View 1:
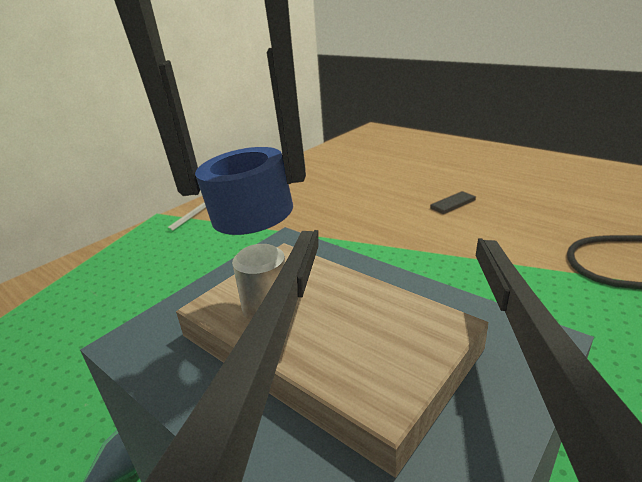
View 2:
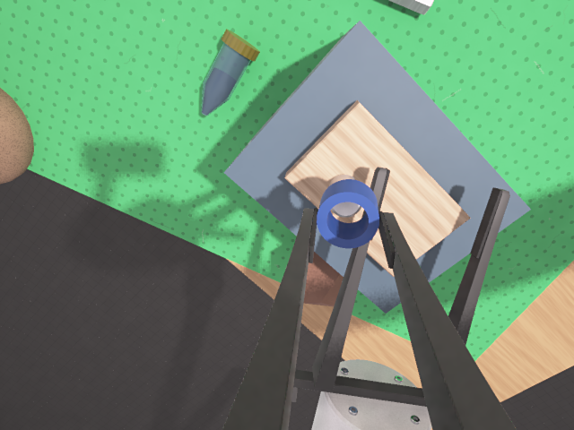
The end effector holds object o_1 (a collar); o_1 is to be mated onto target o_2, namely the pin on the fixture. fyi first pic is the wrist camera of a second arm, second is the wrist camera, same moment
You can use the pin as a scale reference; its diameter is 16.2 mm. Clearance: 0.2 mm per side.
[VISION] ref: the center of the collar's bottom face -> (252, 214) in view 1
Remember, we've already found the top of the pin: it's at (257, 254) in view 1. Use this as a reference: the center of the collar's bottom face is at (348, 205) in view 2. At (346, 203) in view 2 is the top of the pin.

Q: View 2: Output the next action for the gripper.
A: Tilt the collar's rear end 5° right, pivoting on its leading end. Shift the collar 1 mm left and 4 mm away from the camera. Then guide it straight on.
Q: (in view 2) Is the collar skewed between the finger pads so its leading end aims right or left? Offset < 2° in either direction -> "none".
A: Right
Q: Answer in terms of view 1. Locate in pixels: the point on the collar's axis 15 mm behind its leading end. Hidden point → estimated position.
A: (240, 167)
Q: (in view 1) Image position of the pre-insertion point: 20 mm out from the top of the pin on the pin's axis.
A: (247, 195)
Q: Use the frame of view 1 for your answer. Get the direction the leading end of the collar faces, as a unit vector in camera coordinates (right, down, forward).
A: [0.16, 0.85, 0.51]
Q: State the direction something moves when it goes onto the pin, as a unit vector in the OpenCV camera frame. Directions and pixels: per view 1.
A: [0.07, 0.86, 0.51]
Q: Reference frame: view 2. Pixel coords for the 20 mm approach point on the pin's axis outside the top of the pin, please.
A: (349, 220)
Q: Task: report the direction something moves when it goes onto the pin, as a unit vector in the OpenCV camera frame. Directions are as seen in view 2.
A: [0.09, -0.40, 0.91]
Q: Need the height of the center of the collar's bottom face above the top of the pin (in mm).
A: 12 mm
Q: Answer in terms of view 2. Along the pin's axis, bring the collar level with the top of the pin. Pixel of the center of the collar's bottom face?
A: (346, 196)
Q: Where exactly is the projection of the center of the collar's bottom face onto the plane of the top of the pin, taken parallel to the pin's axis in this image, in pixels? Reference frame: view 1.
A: (258, 248)
